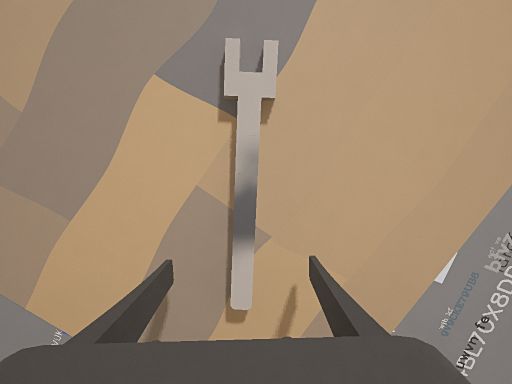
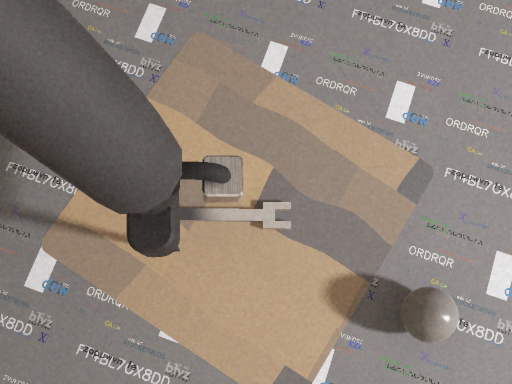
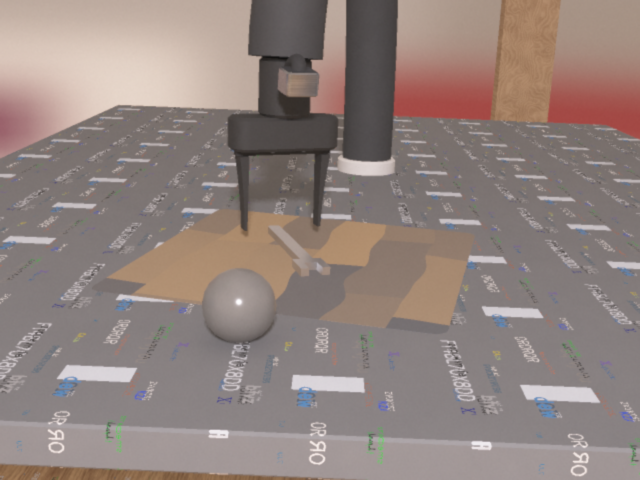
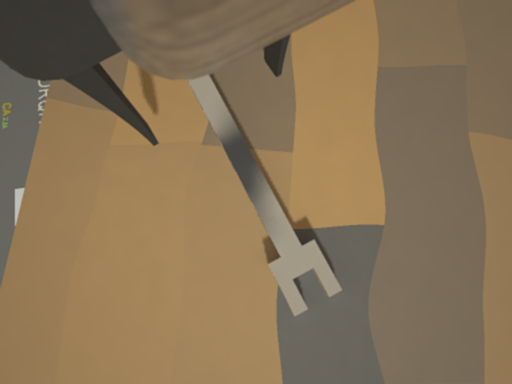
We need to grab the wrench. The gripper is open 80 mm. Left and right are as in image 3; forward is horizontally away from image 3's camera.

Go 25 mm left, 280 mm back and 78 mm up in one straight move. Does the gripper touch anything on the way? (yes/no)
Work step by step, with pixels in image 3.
Path of the gripper's tip: (280, 227) to (232, 220)
Height above the table: 13 mm to 91 mm
Nothing is in the way.
Answer: no
